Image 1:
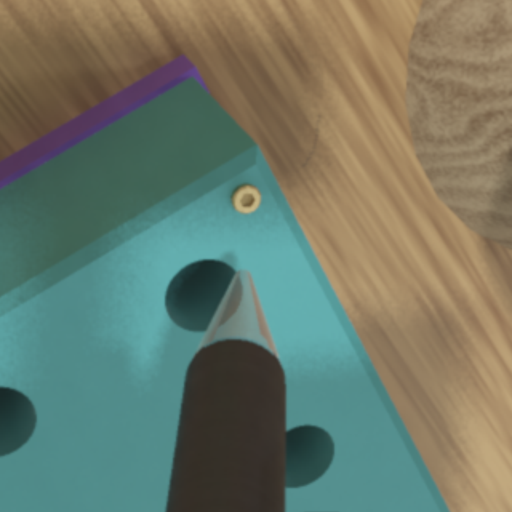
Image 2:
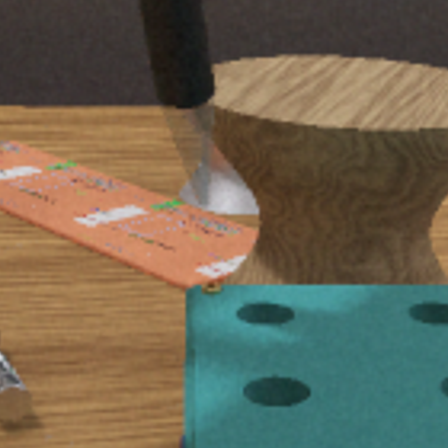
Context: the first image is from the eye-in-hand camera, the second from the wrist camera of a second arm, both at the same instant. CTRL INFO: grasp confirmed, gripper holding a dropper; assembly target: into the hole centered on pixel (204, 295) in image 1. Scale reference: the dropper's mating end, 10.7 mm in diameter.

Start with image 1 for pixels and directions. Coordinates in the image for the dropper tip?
(243, 276)

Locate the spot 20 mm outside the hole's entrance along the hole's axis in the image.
(243, 360)

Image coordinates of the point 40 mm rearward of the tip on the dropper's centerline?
(229, 461)

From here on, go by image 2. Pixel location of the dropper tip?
(203, 203)

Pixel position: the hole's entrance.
(265, 313)

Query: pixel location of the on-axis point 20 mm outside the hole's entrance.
(266, 221)

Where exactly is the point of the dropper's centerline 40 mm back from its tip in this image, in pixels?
(174, 19)

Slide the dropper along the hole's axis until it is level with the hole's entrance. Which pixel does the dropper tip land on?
(204, 304)

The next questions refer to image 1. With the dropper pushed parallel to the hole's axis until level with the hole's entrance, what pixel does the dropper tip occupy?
(198, 214)

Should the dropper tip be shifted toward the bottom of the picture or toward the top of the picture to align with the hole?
Down

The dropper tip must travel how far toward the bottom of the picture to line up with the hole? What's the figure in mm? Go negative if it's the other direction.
13.4

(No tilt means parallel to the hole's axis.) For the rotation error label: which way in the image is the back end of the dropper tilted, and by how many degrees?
Left, 19°

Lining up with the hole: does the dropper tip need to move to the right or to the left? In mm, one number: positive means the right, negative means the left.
0.5

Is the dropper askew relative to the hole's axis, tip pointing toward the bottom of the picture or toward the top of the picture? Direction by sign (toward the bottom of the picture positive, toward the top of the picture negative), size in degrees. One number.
-1

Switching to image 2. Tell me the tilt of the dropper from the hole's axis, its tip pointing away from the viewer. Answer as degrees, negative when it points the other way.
18

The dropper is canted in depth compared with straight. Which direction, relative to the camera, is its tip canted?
Away from the camera

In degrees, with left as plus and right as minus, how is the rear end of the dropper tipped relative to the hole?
+7°

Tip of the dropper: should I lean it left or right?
Left.
